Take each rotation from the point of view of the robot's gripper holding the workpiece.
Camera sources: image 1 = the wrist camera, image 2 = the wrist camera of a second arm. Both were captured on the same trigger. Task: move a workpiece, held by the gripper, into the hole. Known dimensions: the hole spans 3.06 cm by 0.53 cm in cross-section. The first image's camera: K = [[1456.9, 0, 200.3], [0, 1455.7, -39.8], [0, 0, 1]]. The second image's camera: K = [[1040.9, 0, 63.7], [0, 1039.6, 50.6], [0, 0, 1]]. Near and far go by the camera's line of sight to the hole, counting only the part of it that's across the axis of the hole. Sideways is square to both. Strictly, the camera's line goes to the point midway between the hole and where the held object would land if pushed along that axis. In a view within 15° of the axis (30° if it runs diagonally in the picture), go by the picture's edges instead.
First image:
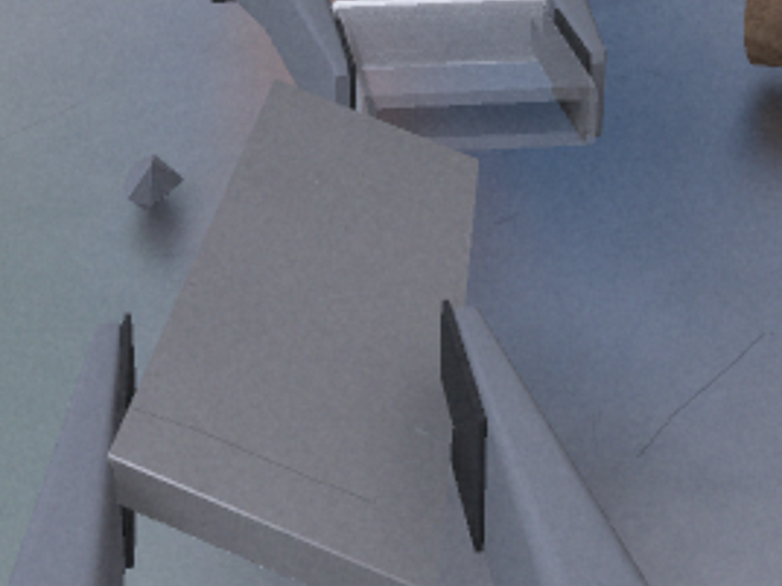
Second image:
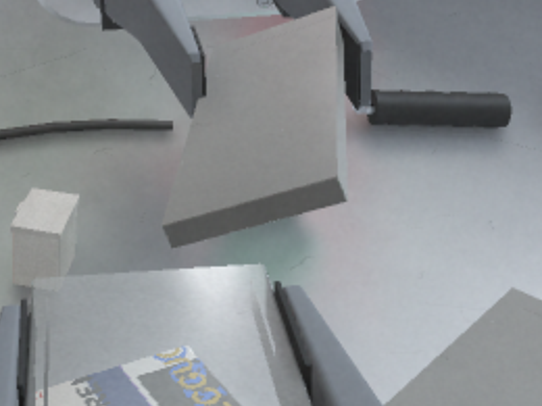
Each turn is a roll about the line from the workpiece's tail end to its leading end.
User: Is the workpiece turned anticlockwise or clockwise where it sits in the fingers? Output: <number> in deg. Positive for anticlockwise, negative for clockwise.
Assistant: -21
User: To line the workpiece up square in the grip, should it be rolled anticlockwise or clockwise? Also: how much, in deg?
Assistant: anticlockwise, 21 degrees
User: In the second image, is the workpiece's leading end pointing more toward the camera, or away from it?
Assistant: toward
